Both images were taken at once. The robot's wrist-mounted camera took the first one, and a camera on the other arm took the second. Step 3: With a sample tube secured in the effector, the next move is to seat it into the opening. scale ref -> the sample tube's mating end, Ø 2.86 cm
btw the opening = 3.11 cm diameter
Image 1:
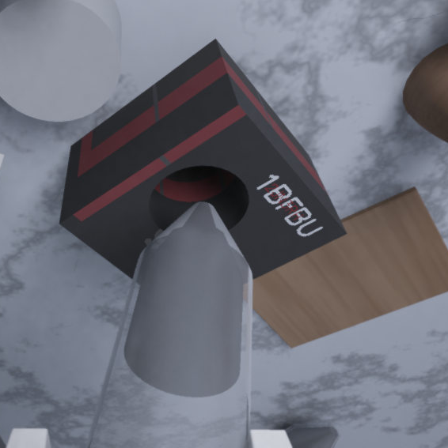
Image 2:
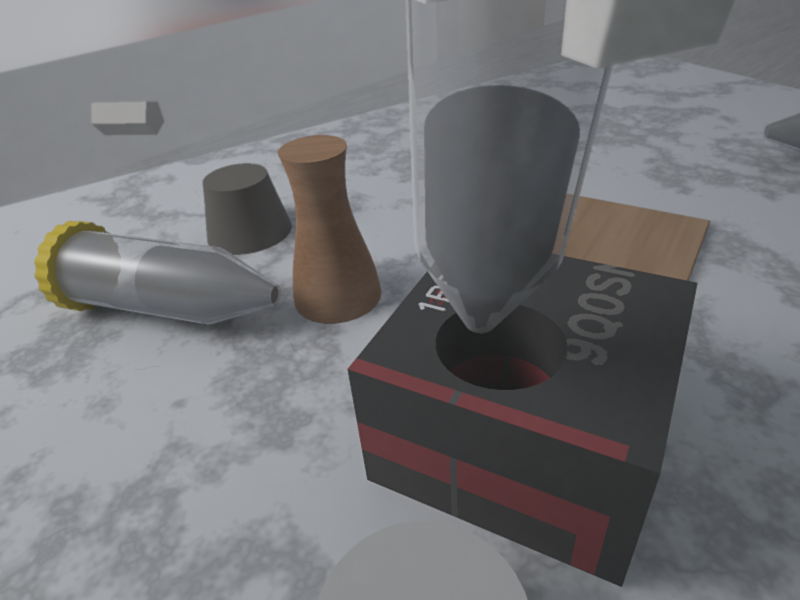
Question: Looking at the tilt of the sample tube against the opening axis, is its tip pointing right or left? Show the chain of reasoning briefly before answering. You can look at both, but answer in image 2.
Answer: Tip at x=480, y=320
50 mm back along its center line: x=500, y=127
If it were straight, that would be at x=483, y=97
The difference has a component of 18.3 px right
At about 6.12 px/mm, that's 18.3 / 6.12 = 3.0 mm
Its rear end leans asin(3.0 / 50) = 3° that way, so its tip points left
Final answer: Left
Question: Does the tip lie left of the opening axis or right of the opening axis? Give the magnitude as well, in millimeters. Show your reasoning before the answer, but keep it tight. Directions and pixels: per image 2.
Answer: Tip at x=480, y=320, opening at x=500, y=342
Gap along the axis ≈ 9.0 mm
Pushed straight in, it lands at x=479, y=350
Its miss has a component of 20.5 px left
Scale that way ≈ 4.27 px/mm
Offset = 20.5 / 4.27 = 4.8 mm
Final answer: 4.8 mm left
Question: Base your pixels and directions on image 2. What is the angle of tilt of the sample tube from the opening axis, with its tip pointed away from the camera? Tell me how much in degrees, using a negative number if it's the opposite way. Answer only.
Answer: 13
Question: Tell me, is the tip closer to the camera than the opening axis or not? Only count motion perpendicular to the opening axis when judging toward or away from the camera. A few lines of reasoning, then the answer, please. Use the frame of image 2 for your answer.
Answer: Image 2: tip at x=480, y=320, opening at x=500, y=342
Image 1: tip at x=203, y=211, opening at x=198, y=204
Let g be the gap along the axis, d the offset away from image 2's camera, and s the offset to the right in image 2
s ≈ -4.8 mm
In image 2 it looks 4.7 mm out along the axis: 0.75 g + 0.66 d + 0.02 s = 4.7
In image 1 it looks 1.0 mm across the axis (right is positive): 0.74 d - 0.67 s = 1.0
Solving: g = 9.0 mm, d = -3.0 mm
Final answer: Yes
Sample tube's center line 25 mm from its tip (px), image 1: x=193, y=274
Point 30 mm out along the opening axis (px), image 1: x=211, y=281
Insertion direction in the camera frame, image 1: [0.01, -0.61, 0.79]
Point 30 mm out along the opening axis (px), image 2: x=505, y=233
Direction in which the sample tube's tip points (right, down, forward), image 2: [0.04, 0.64, 0.77]
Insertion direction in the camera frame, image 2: [0.07, 0.79, 0.60]
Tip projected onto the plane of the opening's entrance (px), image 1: x=199, y=191
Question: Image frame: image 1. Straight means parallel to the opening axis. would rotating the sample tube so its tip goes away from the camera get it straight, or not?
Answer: no
